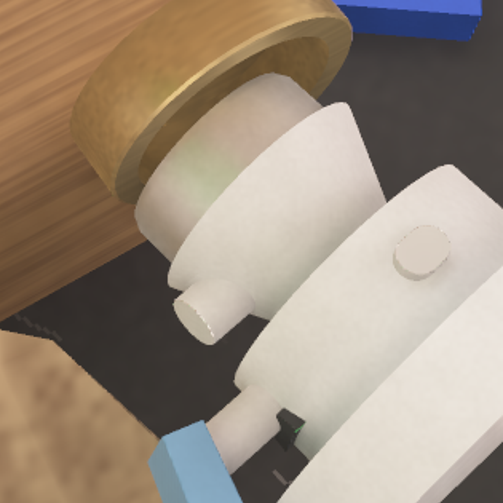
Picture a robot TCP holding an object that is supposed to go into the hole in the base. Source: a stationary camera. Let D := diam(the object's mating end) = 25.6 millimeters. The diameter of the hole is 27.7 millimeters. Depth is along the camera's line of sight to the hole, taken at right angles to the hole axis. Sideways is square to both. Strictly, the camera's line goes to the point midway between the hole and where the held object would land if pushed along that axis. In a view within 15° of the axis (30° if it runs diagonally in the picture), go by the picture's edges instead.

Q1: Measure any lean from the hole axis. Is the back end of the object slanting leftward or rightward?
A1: It slants rightward.

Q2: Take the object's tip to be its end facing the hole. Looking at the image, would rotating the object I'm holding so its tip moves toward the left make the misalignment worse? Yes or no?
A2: Yes
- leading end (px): (208, 149)
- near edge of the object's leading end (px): (191, 127)
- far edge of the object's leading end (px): (224, 169)
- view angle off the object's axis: 75 degrees
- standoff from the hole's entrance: 2.2 mm
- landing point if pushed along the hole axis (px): (198, 135)
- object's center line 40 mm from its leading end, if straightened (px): (419, 426)
